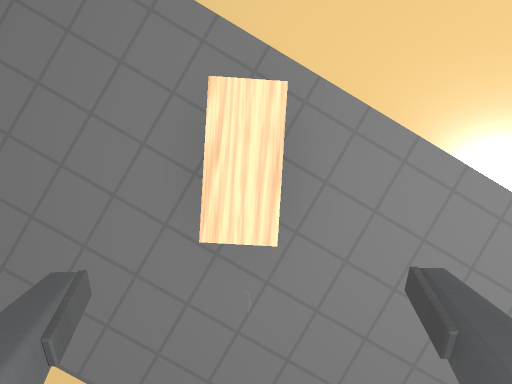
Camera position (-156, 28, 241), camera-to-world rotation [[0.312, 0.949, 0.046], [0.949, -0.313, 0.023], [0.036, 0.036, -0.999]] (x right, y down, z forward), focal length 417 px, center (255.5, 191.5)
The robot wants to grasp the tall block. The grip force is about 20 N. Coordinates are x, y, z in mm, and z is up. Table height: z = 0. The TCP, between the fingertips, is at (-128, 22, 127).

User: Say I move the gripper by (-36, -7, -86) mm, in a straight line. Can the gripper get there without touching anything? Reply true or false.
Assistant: true
